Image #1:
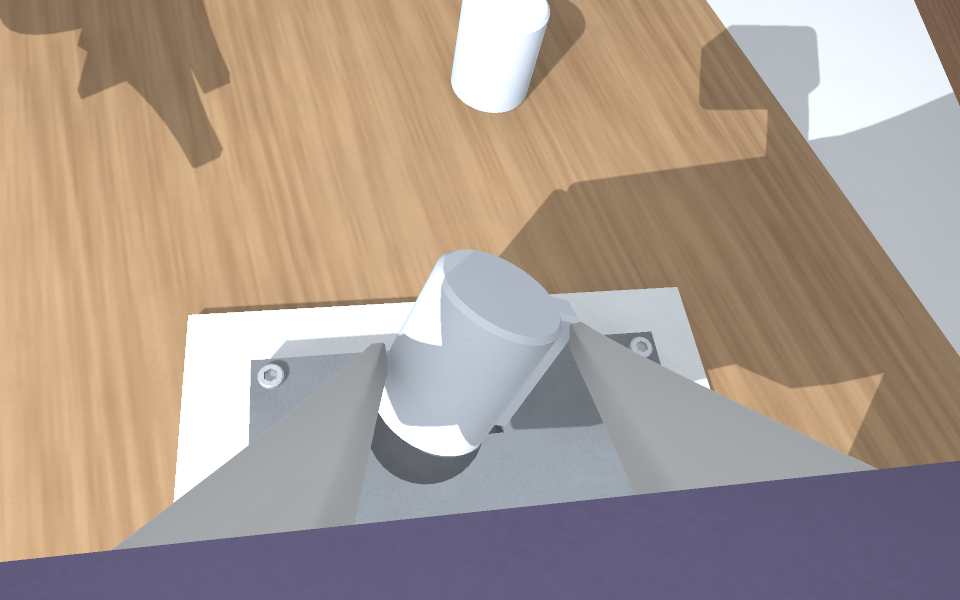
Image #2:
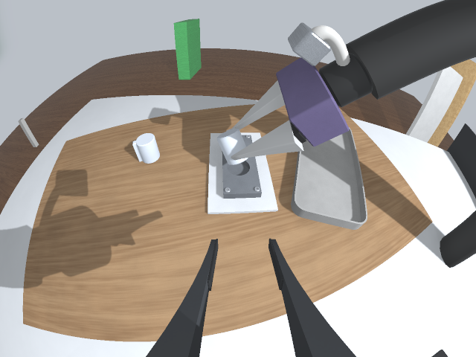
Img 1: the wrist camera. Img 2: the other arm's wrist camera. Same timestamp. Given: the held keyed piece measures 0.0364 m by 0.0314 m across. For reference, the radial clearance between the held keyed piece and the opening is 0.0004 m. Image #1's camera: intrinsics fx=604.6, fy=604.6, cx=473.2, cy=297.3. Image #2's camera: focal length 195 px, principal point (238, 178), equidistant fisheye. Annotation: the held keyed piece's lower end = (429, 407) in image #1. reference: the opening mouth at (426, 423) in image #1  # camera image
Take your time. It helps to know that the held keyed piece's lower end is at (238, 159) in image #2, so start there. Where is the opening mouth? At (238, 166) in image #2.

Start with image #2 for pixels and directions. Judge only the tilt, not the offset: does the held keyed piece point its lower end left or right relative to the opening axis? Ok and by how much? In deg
25.3 deg right
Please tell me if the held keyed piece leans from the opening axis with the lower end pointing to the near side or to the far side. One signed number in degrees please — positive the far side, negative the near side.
-21.8
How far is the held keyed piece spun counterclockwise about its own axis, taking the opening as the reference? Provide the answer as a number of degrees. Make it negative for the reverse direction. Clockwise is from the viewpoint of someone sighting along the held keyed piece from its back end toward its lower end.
-1.3
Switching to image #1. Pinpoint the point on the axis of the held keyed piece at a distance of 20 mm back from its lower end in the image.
(464, 351)
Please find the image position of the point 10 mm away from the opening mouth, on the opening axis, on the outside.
(429, 413)
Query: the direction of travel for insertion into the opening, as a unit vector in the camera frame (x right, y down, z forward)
[-0.15, 0.45, 0.88]
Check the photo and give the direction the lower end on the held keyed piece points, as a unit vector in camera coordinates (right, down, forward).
[-0.45, 0.74, 0.50]
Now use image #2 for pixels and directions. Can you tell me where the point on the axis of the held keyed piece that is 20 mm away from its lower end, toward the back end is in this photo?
(233, 146)
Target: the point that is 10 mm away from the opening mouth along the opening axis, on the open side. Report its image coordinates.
(238, 161)
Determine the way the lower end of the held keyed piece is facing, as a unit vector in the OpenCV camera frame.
[0.37, 0.82, 0.43]
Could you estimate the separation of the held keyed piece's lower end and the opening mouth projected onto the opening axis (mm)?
14.9
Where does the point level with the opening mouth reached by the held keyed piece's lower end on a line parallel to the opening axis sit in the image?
(238, 167)
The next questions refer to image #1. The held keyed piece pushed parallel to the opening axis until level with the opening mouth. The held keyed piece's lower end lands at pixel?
(424, 423)
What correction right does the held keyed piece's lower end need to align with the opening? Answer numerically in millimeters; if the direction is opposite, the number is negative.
0.4
